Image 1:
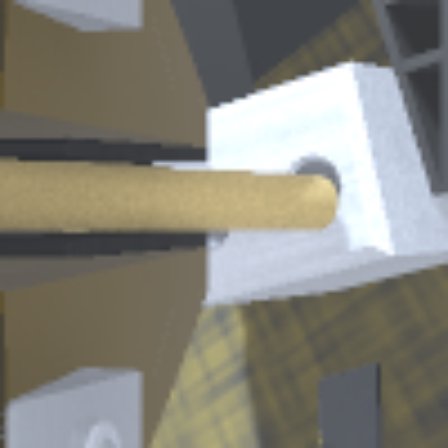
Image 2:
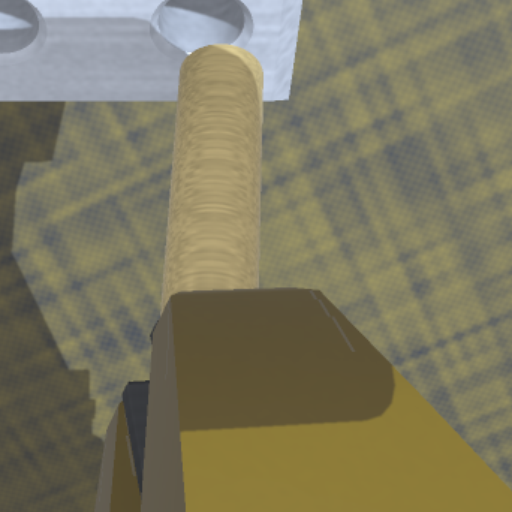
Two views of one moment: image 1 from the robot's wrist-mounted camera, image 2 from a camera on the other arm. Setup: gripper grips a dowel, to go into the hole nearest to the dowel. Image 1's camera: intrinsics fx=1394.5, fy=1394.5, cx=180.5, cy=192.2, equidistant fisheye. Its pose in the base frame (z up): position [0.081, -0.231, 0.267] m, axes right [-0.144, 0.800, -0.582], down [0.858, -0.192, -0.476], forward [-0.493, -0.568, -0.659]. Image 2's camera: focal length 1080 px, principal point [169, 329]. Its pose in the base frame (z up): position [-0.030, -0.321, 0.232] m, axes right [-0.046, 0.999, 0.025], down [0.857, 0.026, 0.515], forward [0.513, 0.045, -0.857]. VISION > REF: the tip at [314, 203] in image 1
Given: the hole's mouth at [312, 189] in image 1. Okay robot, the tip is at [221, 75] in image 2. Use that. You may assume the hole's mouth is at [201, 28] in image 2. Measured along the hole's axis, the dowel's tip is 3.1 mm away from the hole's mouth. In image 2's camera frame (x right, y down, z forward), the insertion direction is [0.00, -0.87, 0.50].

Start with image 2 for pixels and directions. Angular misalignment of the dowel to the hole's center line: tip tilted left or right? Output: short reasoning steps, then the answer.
Tip at [221, 75]
20 mm back along its center line: [211, 278]
If it were straight, that would be at [228, 285]
The difference has a component of 16.9 px left
At about 14.05 px/mm, that's 16.9 / 14.05 = 1.2 mm
Its back end leans asin(1.2 / 20) = 3° that way, so its tip points right
Answer: right
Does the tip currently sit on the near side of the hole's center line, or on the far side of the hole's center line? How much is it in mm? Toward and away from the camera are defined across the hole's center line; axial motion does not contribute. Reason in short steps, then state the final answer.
Image 2: tip at [221, 75], hole at [201, 28]
Image 1: tip at [314, 203], hole at [312, 189]
Let g be the gap along the axis, d the offset away from image 2's camera, and s the offset to the right in image 2
s ≈ 1.5 mm
In image 2 it looks 3.7 mm out along the axis: 0.7 g + 0.71 d - 0.01 s = 3.7
In image 1 it looks 1.7 mm across the axis (down is positive): 0.95 d - 0.3 s = 1.7
Solving: g = 3.0 mm, d = 2.3 mm
Answer: 2.3 mm to the far side
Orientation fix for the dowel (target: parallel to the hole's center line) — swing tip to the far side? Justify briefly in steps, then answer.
Tip at [221, 75]
20 mm back along its center line: [211, 278]
If it were straight, that would be at [228, 285]
The difference has a component of 6.1 px to the near side
At about 7.54 px/mm, that's 6.1 / 7.54 = 0.8 mm
Its back end leans asin(0.8 / 20) = 2° that way, so its tip points to the far side
Answer: no
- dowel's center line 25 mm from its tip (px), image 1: [183, 199]
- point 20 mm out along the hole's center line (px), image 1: [222, 188]
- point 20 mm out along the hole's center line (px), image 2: [205, 232]
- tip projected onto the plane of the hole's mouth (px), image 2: [220, 47]
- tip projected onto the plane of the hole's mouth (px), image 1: [327, 202]
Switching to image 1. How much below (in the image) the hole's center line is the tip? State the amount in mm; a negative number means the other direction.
+1.7
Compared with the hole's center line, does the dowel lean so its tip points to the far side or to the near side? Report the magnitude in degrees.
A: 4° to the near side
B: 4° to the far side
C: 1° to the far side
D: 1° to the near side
A
